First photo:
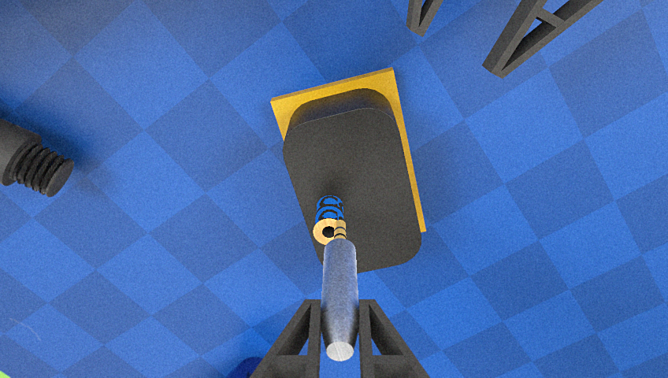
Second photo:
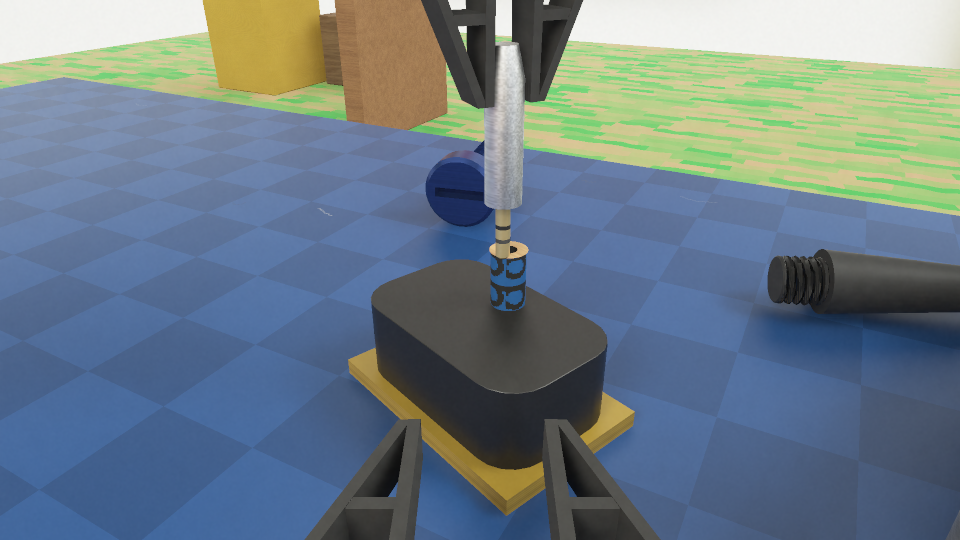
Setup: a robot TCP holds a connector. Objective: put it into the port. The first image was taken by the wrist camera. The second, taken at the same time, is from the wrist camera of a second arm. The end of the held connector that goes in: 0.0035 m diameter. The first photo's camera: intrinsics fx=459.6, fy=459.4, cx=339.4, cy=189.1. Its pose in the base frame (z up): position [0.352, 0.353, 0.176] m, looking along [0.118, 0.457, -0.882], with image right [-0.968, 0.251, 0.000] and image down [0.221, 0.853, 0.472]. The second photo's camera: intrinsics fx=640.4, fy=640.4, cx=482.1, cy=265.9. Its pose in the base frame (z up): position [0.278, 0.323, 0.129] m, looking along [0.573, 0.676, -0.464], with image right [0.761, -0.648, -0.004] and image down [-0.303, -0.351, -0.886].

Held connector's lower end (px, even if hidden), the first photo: (339,223)
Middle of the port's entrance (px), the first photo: (329,231)
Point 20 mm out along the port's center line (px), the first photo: (327,273)
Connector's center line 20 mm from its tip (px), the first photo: (339,264)
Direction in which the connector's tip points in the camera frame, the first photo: [0.00, -0.47, 0.88]
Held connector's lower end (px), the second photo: (502,256)
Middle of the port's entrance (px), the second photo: (508,249)
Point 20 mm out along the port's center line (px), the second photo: (510,172)
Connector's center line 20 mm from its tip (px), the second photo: (503,177)
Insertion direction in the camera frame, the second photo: [0.00, 0.89, 0.46]
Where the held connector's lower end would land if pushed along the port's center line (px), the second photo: (502,257)
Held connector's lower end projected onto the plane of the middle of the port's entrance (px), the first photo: (339,223)

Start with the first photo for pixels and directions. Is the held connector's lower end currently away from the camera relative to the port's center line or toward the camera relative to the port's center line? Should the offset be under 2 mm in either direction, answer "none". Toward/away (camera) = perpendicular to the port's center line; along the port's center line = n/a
Toward

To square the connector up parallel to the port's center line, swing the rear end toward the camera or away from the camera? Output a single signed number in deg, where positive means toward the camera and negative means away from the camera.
0.0

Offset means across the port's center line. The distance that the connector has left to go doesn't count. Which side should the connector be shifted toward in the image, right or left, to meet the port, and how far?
Left, 3 mm

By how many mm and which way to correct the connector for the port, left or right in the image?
3 mm left
